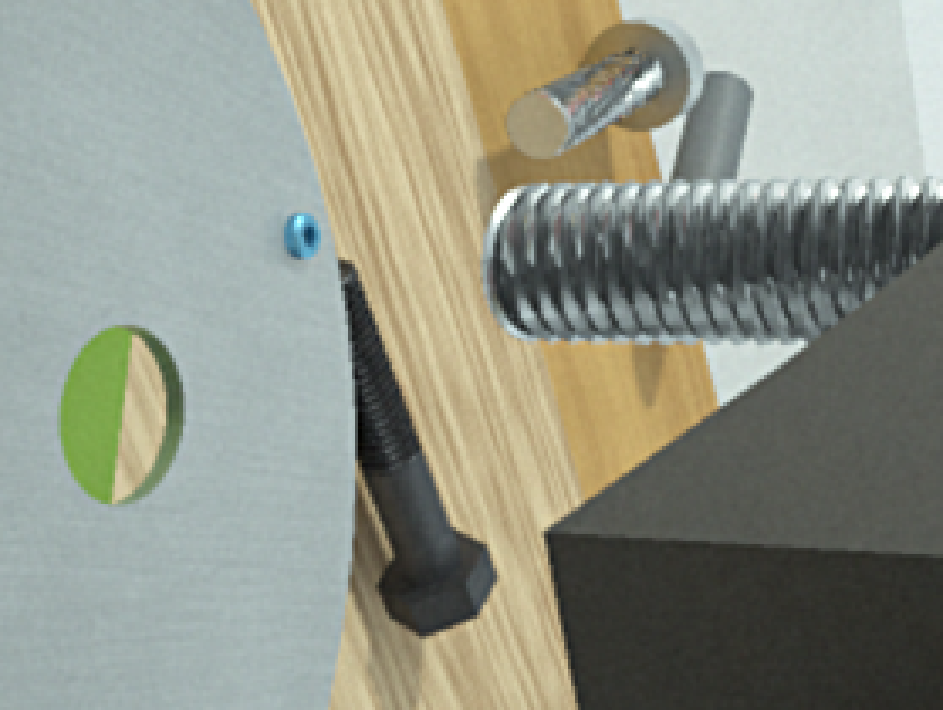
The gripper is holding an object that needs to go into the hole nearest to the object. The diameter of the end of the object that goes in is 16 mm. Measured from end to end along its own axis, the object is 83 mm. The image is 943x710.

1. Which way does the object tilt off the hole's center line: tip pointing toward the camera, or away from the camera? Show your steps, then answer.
If it were straight, the object would be seen about 66° from end-on
It's seen about 57° from end-on
Its tail end leans 66 - 57 = 9° toward the camera, so its tip points away from the camera
=> Away
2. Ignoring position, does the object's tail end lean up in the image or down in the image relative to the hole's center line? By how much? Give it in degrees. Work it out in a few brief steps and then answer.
Tip at (523,263)
30 mm back along its center line: (802,261)
If it were straight, that would be at (816,247)
The difference has a component of 14.8 px down in the image
At about 10.53 px/mm, that's 14.8 / 10.53 = 1.4 mm
Its tail end leans asin(1.4 / 30) = 3° that way, so its tip points up in the image
=> Down, 3 degrees
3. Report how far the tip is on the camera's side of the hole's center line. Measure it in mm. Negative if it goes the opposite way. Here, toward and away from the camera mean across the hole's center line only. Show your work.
Tip at (523,263), hole at (125,414)
Gap along the axis ≈ 37.7 mm
Pushed straight in, it lands at (180,280)
Its miss has a component of 56.4 px away from the camera
Scale that way ≈ 6.74 px/mm
Offset = 56.4 / 6.74 = 8.4 mm
=> -8.4
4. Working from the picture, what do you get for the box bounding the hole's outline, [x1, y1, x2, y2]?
[59, 324, 184, 505]
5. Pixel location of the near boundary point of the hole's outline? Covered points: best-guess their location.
(58,421)
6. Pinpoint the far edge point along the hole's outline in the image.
(184,407)
